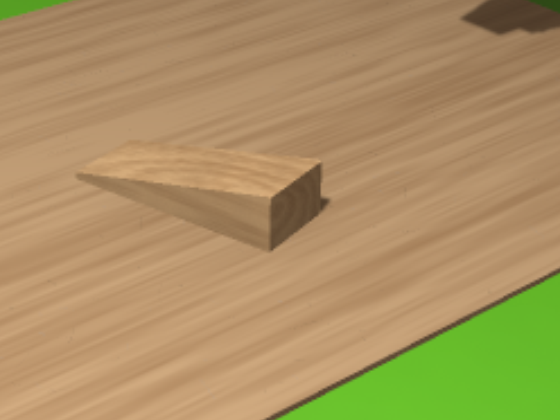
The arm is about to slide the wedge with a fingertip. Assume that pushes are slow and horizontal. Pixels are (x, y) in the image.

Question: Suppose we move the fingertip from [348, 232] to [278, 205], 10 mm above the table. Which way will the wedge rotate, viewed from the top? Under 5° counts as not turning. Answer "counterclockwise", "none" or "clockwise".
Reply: none
